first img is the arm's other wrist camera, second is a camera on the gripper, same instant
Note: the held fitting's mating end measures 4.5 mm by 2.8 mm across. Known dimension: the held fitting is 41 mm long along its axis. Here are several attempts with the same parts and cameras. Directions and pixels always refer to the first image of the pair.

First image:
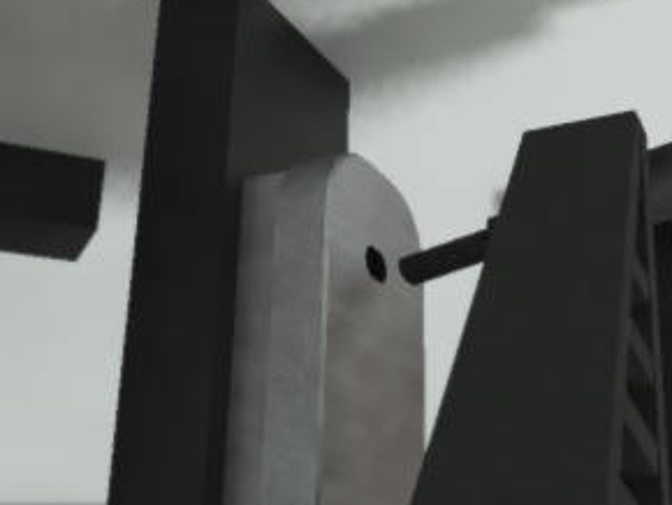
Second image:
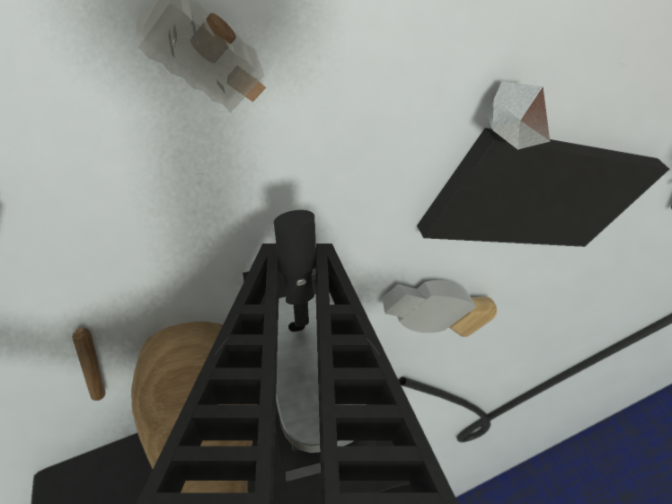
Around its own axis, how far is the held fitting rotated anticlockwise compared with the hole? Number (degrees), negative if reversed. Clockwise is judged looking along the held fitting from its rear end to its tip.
4
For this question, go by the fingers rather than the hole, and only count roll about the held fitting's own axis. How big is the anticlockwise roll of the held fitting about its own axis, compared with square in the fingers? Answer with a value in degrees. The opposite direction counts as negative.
17
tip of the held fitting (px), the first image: (406, 272)
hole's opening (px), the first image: (376, 264)
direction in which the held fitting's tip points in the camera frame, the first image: [-0.93, 0.33, 0.16]

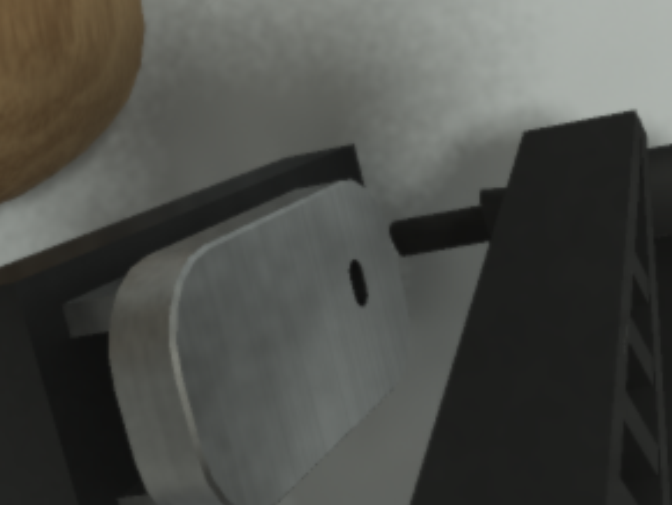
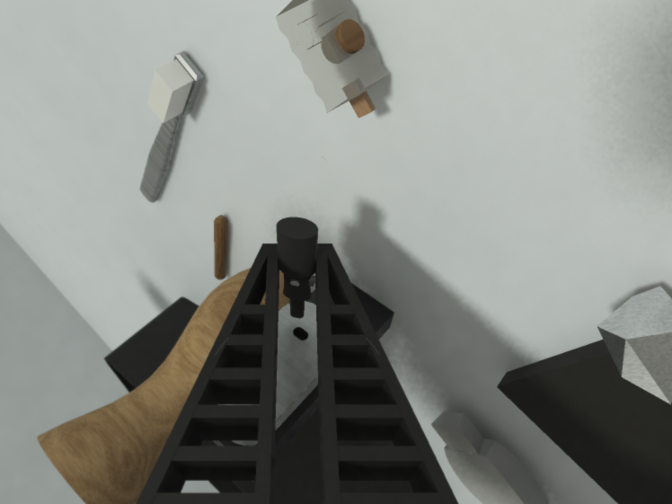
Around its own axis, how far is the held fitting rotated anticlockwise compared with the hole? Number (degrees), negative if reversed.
29
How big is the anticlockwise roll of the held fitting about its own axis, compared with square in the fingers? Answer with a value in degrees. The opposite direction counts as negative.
-13
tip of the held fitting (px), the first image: (397, 239)
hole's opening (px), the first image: (358, 283)
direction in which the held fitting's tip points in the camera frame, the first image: [-0.96, 0.18, 0.22]

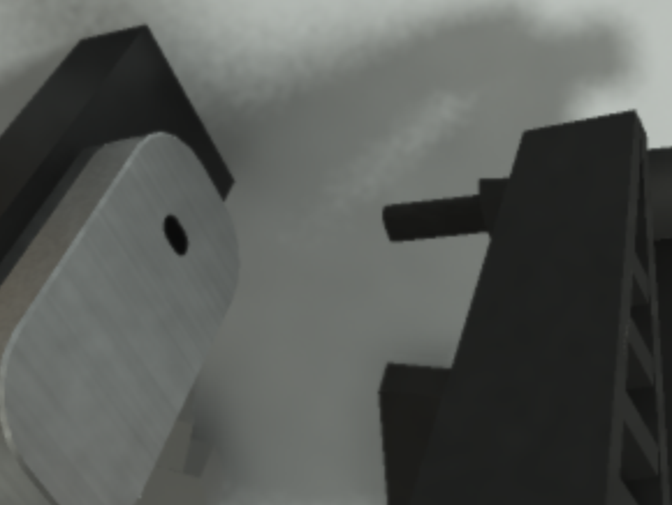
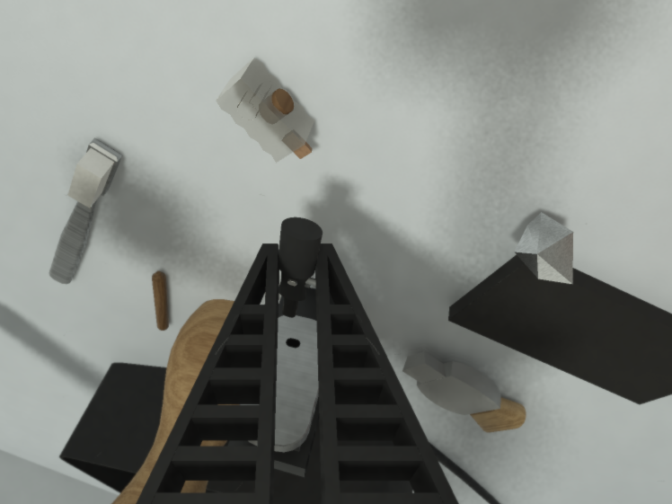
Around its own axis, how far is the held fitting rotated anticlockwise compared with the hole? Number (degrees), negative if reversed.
-1
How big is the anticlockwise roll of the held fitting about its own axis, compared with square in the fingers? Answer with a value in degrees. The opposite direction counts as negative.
-17
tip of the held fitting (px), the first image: (388, 223)
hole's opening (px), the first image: (176, 235)
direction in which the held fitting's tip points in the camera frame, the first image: [-0.98, 0.11, 0.16]

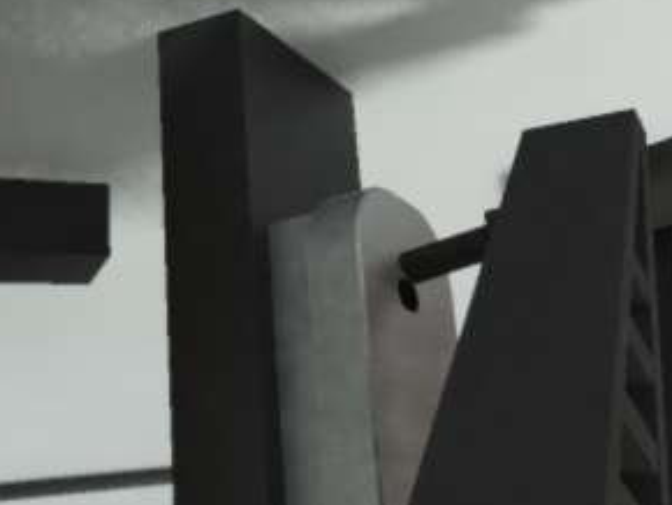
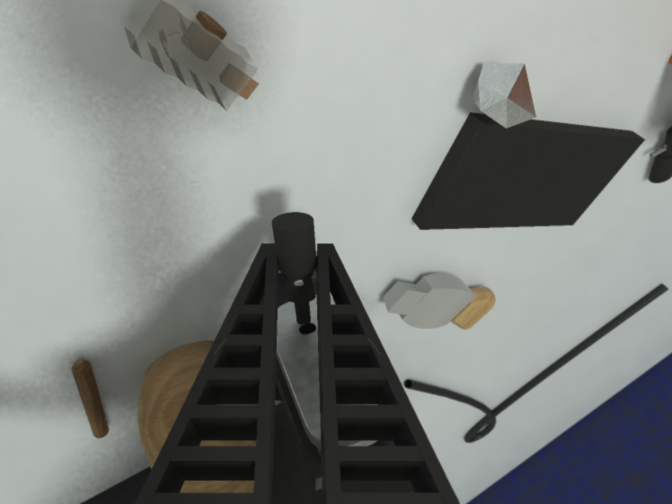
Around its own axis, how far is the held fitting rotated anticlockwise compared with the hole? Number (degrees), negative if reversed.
-20
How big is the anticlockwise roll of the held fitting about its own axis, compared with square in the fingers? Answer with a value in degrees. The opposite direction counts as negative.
0
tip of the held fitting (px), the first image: (407, 269)
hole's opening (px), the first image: (408, 295)
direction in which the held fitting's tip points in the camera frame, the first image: [-0.93, 0.31, 0.20]

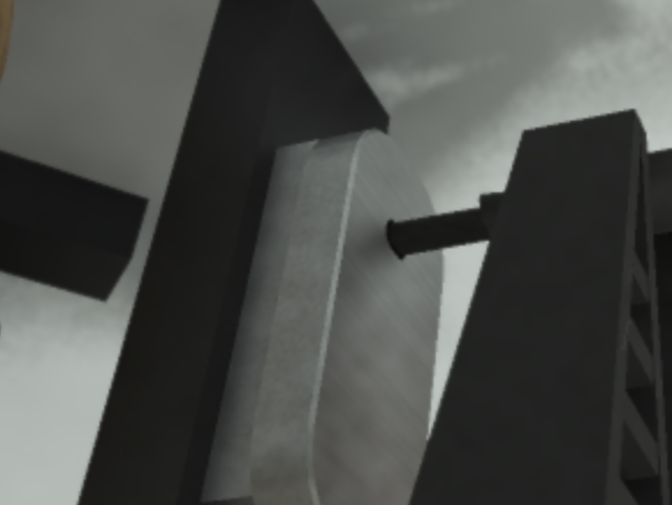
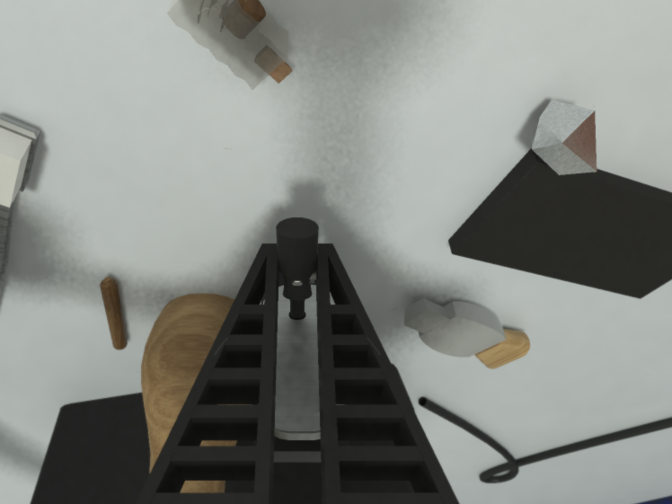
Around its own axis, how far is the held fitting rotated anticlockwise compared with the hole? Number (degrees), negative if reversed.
0
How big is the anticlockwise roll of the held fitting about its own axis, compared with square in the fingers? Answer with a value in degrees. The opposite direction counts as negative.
0
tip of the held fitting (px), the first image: (397, 239)
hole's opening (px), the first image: (396, 239)
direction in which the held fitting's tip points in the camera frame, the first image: [-0.96, 0.18, 0.22]

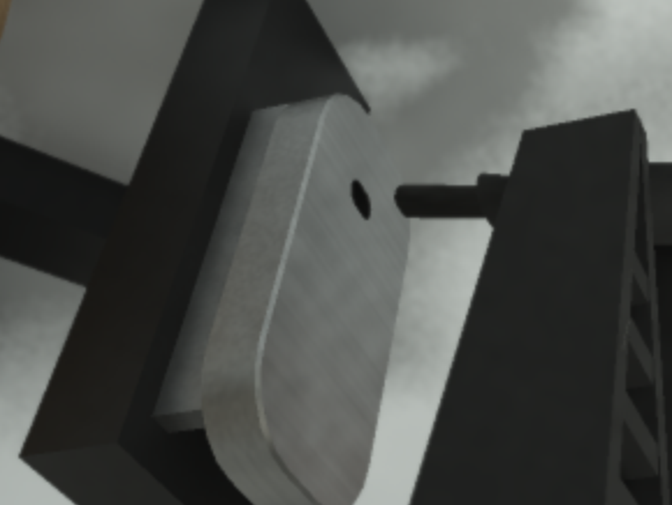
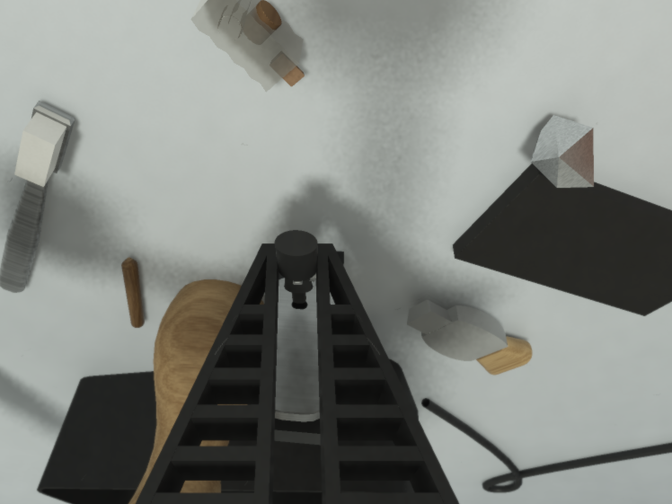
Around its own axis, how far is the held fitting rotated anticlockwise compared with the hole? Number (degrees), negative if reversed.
2
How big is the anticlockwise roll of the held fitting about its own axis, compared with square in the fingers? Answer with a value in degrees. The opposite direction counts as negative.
-3
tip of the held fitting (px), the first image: (403, 201)
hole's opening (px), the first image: (361, 199)
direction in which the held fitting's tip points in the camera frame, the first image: [-0.92, 0.00, 0.38]
